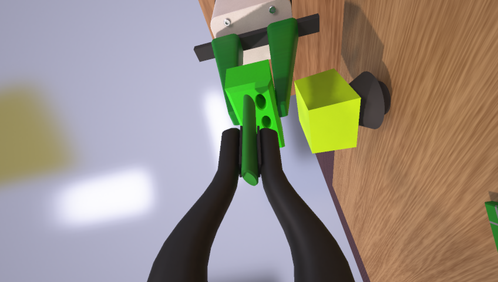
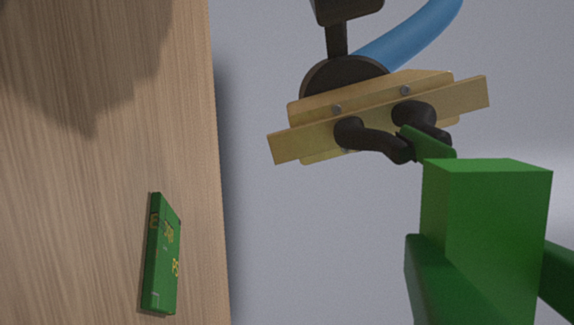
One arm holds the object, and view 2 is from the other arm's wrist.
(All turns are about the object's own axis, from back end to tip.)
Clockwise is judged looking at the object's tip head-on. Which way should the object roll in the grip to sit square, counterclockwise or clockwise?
counterclockwise
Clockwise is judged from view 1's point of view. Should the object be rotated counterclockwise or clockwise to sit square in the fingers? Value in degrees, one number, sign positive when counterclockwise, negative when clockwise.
-22.0
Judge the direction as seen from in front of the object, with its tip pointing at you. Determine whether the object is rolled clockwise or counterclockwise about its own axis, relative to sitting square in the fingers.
clockwise
